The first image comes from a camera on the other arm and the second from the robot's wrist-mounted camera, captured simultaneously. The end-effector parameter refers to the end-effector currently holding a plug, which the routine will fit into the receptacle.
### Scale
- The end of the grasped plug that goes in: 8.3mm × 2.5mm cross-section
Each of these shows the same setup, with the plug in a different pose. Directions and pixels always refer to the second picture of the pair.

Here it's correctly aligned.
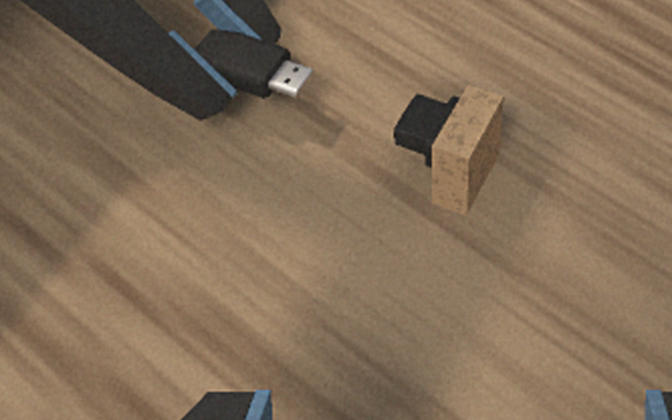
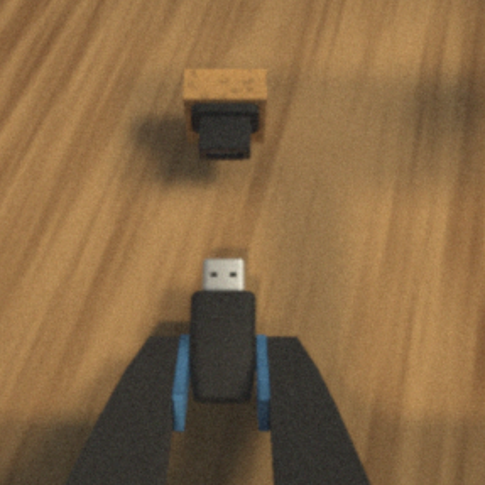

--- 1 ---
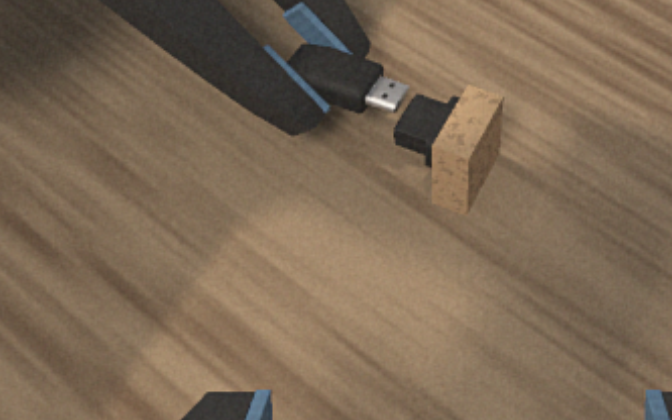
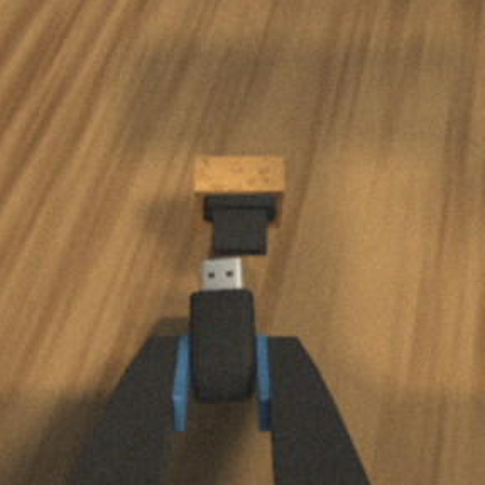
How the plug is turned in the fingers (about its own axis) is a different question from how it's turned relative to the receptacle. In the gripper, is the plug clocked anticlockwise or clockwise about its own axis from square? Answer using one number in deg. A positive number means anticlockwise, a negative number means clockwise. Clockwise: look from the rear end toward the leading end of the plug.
5
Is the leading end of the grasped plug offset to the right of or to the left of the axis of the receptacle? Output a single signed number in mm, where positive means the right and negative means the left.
-3.6
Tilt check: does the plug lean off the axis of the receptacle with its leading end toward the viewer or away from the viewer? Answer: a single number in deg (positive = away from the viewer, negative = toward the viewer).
2
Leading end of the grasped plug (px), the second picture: (221, 260)
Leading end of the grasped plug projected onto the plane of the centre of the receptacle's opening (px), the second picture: (221, 249)

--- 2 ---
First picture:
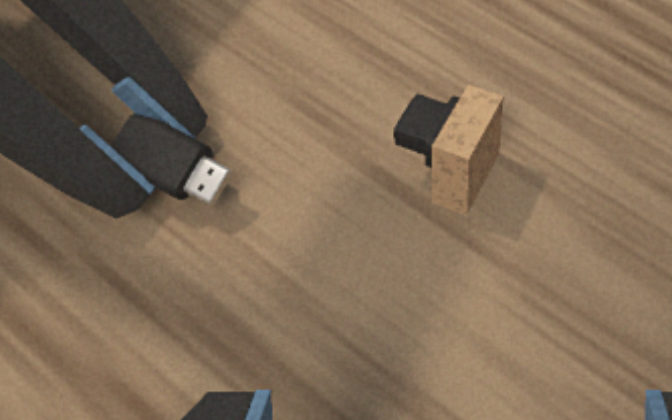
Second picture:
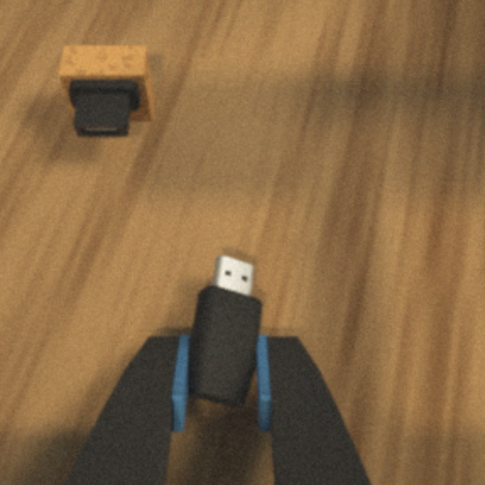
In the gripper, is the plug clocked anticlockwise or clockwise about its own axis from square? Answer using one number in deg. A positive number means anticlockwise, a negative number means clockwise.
-27
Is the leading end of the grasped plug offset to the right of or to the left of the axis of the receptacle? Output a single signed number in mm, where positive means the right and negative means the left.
29.0
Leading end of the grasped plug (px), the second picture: (235, 261)
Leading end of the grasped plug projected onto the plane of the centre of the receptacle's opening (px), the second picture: (235, 141)

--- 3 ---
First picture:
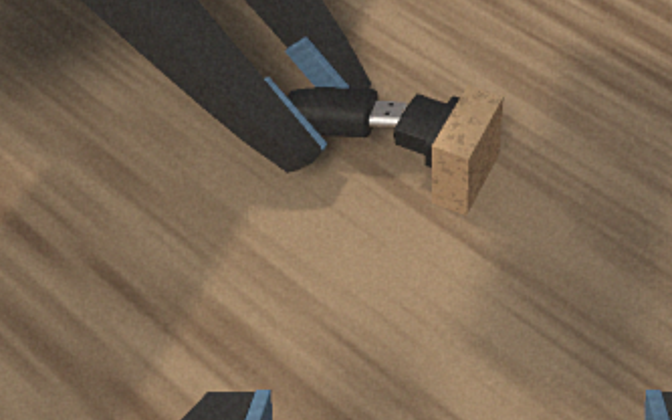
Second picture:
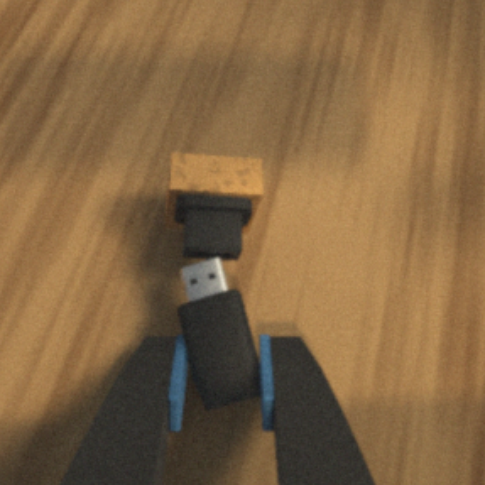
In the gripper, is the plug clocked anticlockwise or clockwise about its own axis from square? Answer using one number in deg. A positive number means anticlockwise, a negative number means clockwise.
8
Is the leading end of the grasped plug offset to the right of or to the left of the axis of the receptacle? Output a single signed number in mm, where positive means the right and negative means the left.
-2.3
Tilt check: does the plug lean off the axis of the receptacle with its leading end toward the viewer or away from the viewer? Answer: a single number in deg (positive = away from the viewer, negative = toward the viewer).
-7
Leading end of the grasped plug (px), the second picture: (199, 263)
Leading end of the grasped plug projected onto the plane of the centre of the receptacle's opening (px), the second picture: (200, 257)
